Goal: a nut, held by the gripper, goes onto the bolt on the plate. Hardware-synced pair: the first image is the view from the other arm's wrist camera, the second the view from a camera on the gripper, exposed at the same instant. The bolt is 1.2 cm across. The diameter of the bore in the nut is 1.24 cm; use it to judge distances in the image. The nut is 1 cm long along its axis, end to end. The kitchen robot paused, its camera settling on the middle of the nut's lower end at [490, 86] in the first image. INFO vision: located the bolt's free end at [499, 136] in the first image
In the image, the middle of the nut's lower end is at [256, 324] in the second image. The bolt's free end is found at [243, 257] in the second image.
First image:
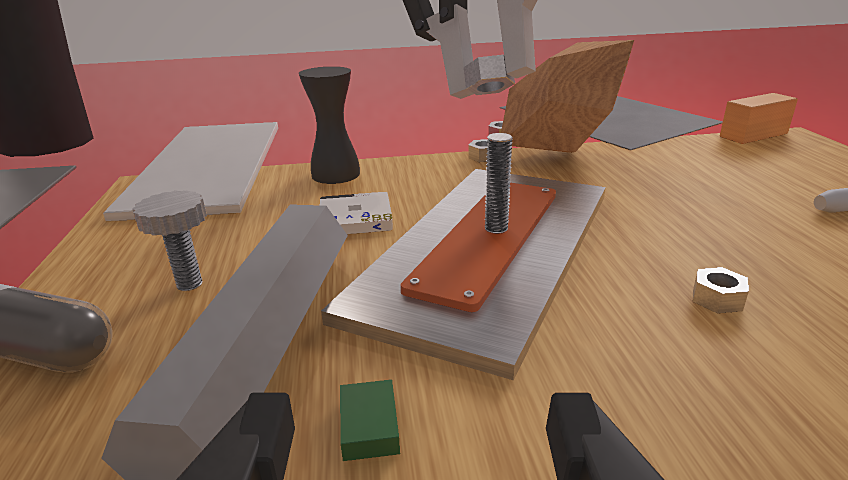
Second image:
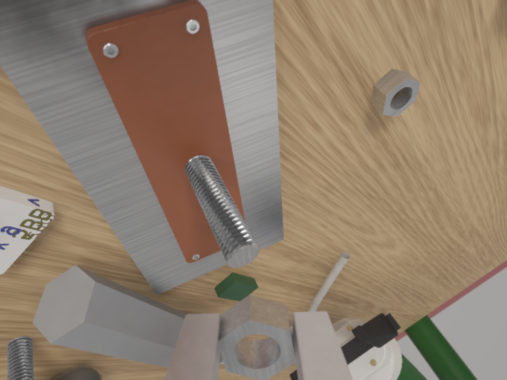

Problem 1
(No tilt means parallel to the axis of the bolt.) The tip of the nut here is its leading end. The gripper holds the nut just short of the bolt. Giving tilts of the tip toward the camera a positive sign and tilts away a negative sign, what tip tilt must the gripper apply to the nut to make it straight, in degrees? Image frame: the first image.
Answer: -32°
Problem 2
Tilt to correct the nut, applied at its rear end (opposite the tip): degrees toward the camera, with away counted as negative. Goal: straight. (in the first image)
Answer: 32°
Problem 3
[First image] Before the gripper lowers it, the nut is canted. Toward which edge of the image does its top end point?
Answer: Left
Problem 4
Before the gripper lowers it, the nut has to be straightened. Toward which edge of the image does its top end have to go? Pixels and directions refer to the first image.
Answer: Right
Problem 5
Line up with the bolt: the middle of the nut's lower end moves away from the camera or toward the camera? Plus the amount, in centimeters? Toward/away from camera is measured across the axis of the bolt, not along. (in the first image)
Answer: Toward, 0.22 cm
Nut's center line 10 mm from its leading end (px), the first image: [487, 65]
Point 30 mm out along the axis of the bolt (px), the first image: [502, 70]
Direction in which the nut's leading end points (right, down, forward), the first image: [0.12, 0.99, -0.08]
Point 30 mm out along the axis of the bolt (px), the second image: [285, 341]
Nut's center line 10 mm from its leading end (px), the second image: [257, 351]
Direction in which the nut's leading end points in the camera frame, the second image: [0.00, -0.40, 0.92]
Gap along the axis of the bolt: 2.23 cm
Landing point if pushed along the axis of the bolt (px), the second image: [228, 263]
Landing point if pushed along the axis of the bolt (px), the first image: [489, 135]
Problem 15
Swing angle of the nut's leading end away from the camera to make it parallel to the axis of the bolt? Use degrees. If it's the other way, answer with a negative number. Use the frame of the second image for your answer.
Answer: -30
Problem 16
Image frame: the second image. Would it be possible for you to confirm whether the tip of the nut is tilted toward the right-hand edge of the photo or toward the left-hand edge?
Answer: It is tilted toward the right-hand edge.
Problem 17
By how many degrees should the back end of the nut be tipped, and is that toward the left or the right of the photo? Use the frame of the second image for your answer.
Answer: 16°, toward the right.
